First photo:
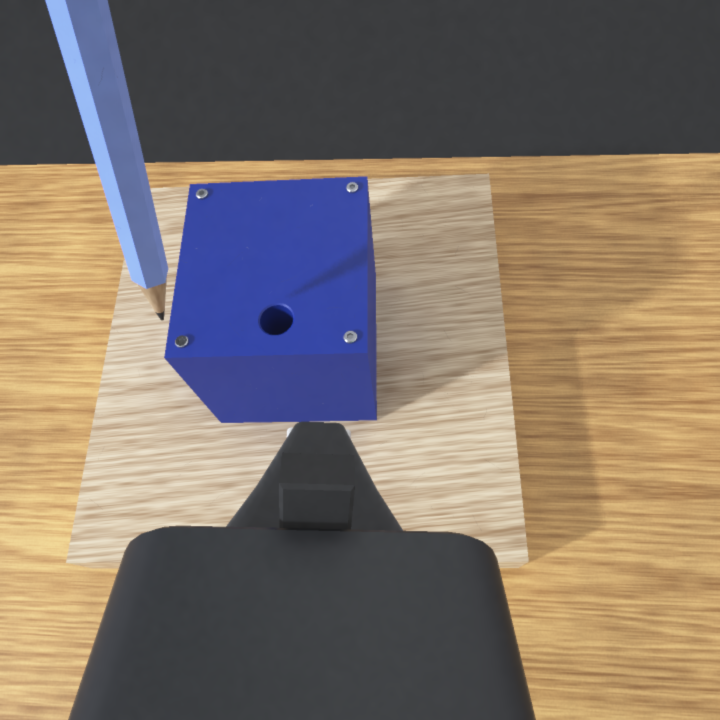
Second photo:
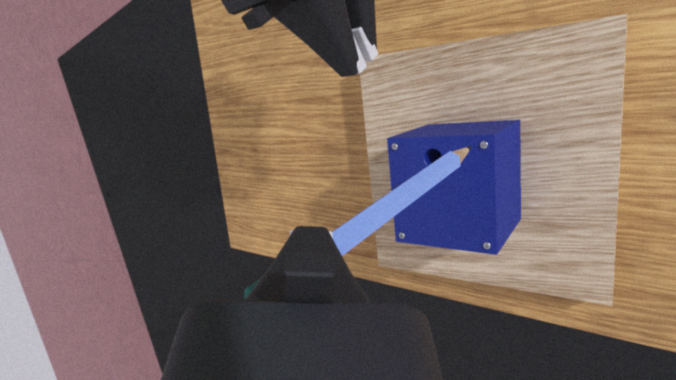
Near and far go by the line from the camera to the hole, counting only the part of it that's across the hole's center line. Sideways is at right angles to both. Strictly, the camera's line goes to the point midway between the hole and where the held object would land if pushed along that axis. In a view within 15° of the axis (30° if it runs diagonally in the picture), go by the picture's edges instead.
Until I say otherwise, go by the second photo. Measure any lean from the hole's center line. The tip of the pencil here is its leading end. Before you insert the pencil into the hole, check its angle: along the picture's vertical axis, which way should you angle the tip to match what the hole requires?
Down
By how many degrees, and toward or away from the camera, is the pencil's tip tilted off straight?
13 degrees, toward the camera.
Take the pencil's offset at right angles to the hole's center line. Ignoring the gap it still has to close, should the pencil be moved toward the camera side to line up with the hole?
No
